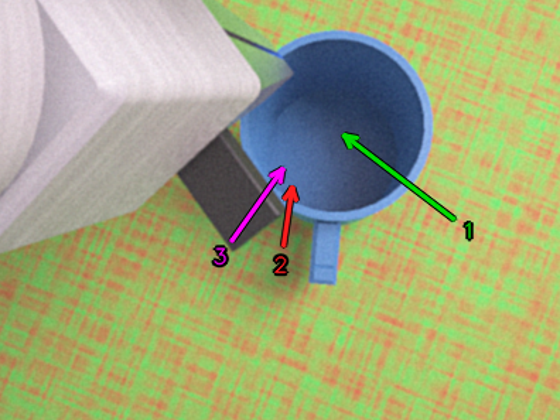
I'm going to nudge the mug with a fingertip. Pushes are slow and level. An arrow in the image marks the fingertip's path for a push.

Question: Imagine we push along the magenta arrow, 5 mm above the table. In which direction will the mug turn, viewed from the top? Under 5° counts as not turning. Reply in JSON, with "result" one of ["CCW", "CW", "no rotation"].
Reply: {"result": "CW"}
